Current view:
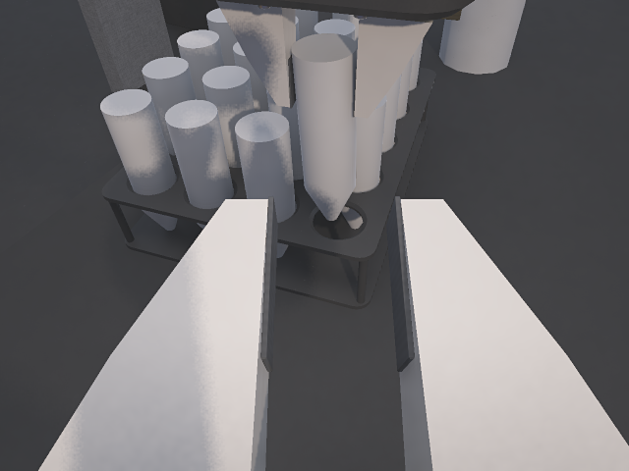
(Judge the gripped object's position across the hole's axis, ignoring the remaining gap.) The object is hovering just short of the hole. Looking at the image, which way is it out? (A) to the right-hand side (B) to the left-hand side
B

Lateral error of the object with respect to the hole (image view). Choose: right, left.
Left

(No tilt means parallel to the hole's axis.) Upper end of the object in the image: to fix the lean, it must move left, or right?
right

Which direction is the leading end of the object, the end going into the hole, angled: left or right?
right
